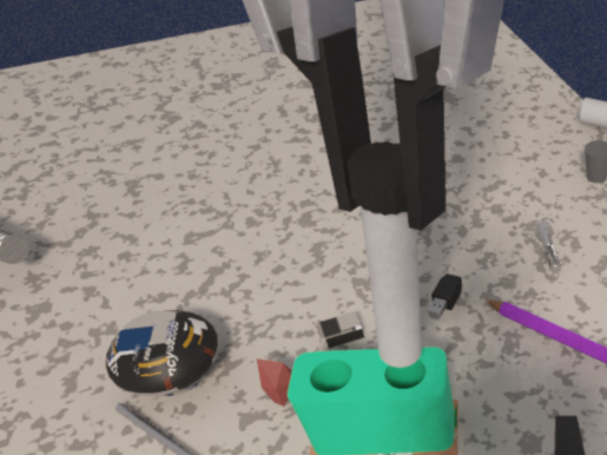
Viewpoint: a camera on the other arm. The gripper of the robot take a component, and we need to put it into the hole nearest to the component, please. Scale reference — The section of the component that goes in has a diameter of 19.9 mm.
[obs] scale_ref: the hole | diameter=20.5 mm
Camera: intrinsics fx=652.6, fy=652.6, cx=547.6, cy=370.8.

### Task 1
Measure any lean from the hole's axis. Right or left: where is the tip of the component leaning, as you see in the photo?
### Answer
left
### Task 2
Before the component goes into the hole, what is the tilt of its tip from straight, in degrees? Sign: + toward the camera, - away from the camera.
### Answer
-4.4°
